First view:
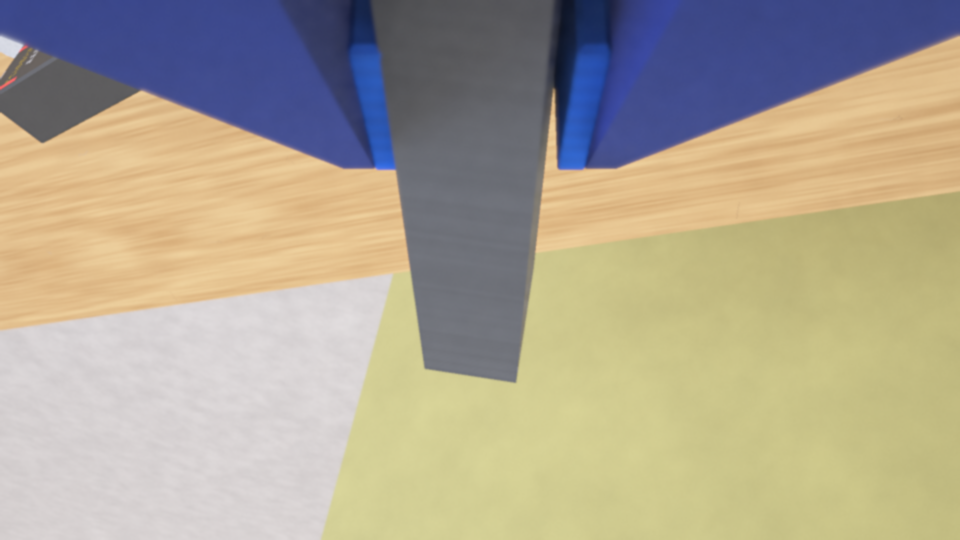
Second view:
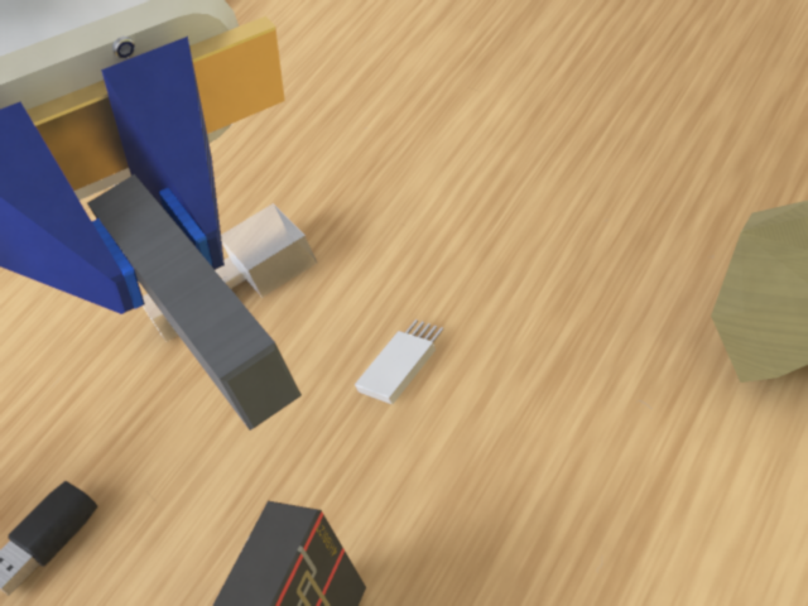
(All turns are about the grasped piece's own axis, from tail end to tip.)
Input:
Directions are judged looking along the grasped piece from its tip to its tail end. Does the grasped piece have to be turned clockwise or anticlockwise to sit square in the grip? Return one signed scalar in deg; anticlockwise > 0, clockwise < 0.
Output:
-9
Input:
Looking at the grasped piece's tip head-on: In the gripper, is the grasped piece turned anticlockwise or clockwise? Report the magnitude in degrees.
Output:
anticlockwise, 9°
